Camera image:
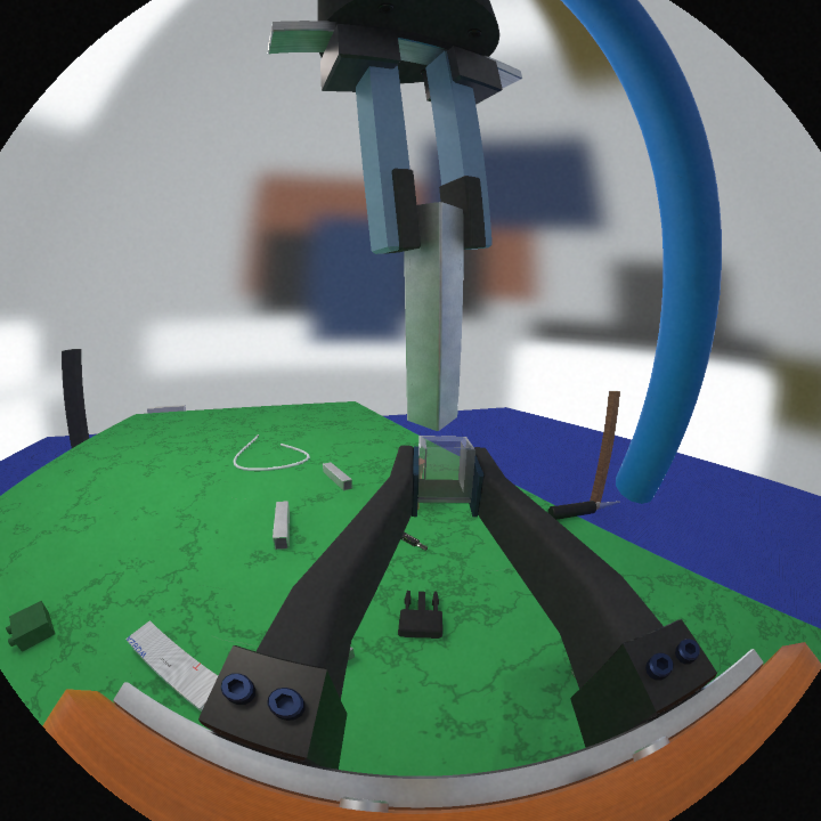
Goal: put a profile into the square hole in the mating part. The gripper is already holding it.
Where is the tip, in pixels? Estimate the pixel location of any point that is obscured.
(432, 418)
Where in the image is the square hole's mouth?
(445, 441)
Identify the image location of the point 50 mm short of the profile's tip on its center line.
(434, 288)
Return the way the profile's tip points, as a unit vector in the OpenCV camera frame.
[0.01, 0.89, 0.45]
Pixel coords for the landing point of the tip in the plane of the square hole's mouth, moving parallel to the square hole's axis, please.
(431, 444)
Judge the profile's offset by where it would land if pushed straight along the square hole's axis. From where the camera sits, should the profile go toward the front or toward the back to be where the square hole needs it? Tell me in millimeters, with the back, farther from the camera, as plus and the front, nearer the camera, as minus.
+6.0 mm
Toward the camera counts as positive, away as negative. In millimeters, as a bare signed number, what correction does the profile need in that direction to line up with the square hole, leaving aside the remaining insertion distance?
-6.0
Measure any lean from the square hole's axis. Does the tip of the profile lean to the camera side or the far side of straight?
It leans to the far side, by 19°.
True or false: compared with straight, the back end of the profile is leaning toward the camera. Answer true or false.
true
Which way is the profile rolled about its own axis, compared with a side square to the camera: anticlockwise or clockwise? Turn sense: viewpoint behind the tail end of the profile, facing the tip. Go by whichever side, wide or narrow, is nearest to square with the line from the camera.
Clockwise
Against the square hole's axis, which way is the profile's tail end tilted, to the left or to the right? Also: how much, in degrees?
0 deg
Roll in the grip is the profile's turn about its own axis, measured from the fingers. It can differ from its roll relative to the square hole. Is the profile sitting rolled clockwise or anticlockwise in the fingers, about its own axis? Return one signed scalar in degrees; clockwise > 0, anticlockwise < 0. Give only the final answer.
-25
